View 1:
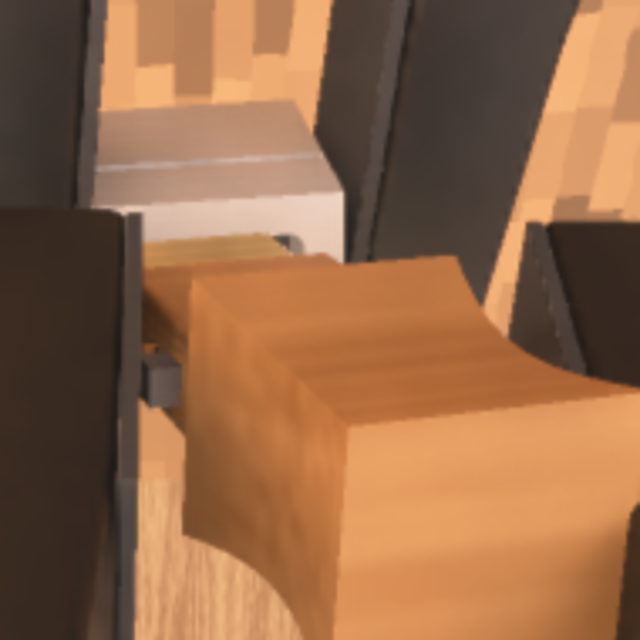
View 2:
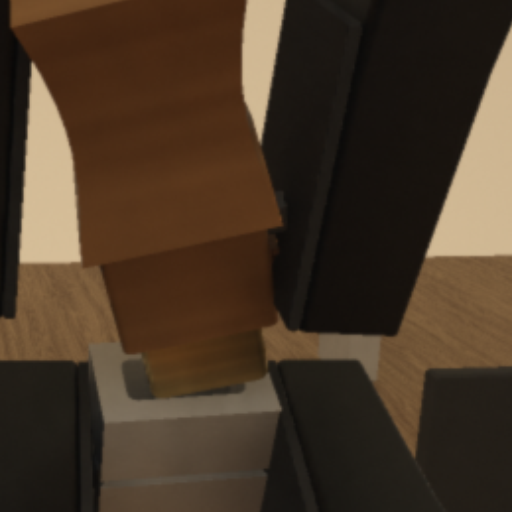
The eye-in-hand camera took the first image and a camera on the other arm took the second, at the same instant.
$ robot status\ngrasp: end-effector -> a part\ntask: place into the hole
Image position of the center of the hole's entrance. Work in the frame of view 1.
(219, 279)
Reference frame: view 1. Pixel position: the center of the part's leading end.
(190, 274)
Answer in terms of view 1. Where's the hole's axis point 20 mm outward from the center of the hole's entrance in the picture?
(258, 403)
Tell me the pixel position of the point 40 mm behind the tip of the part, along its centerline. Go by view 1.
(483, 551)
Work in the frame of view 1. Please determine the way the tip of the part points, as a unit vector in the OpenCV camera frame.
[-0.34, -0.36, 0.87]
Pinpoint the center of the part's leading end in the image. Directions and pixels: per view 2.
(207, 370)
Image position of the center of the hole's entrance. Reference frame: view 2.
(182, 376)
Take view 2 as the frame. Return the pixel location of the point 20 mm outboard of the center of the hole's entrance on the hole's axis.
(205, 196)
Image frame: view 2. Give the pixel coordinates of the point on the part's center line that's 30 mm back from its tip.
(149, 86)
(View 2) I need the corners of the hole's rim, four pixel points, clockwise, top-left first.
(119, 360), (234, 352), (247, 392), (128, 401)
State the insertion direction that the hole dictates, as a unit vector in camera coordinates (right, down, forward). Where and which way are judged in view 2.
[-0.03, 0.69, 0.72]
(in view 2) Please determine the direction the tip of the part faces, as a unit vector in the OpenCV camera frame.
[0.22, 0.65, 0.72]
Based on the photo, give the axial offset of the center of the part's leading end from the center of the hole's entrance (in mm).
1.5 mm
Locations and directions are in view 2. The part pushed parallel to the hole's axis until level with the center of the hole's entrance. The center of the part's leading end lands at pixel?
(206, 382)
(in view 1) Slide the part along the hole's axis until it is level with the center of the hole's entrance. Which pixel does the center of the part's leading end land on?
(188, 267)
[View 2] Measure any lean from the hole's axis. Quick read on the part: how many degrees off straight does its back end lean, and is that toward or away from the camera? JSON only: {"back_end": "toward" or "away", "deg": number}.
{"back_end": "toward", "deg": 4}
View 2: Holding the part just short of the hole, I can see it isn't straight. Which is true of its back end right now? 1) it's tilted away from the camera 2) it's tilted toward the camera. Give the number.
2
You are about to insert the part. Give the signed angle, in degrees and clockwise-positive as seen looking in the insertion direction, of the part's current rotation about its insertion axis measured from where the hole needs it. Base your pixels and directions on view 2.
+4°
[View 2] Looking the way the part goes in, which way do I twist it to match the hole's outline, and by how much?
Counterclockwise, 4°
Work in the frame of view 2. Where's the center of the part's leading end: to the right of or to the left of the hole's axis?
Right
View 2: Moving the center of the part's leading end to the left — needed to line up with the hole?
Yes
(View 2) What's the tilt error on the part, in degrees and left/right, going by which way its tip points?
14° right
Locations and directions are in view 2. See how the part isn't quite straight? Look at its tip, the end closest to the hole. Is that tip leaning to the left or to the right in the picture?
Right
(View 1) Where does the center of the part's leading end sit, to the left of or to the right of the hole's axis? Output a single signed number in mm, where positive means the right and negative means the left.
-1.7
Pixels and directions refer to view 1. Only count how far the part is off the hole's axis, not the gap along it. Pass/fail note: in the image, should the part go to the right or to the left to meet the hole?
To the right
